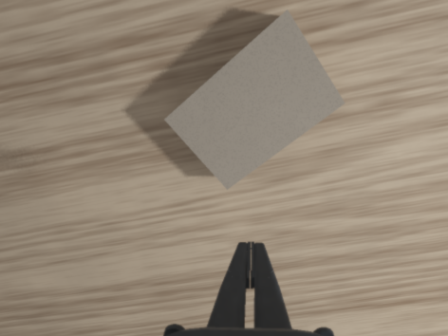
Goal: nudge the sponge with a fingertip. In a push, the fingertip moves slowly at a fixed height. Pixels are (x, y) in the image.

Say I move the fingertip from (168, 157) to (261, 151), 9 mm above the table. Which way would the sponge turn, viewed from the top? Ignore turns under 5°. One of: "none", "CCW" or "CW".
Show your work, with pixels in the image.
In the image, it goes mostly right.
The center of mass is at (253, 108).
The push's line passes below the center of mass.
Pushing right, below the center of mass, turns it counterclockwise.
Answer: CCW
